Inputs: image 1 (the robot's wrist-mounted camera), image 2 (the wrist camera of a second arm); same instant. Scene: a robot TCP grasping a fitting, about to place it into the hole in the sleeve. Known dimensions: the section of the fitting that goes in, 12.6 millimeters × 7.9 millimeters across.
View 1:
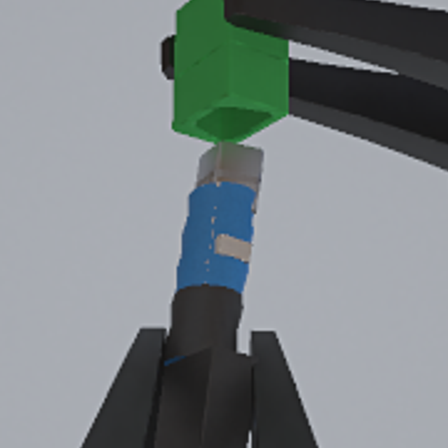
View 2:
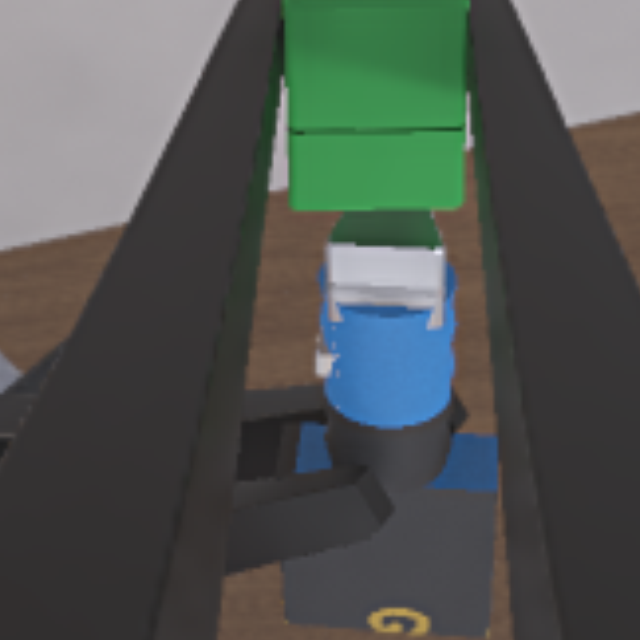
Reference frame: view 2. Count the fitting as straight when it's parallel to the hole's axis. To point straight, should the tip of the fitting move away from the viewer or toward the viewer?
away
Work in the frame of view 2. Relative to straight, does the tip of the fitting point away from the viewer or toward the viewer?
toward
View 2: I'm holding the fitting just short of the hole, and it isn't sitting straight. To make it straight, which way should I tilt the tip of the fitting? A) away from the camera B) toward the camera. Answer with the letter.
A
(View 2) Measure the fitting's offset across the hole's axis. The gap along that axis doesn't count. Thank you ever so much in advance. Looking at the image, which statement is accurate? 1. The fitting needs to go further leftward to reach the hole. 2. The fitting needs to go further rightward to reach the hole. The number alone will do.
1
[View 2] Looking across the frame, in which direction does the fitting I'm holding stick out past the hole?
To the right.
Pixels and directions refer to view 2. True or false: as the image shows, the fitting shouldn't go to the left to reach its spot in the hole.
False
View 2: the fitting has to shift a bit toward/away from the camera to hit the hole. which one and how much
away, 0.9 mm
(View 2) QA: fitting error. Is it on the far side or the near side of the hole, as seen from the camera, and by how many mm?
Near side, 0.9 mm
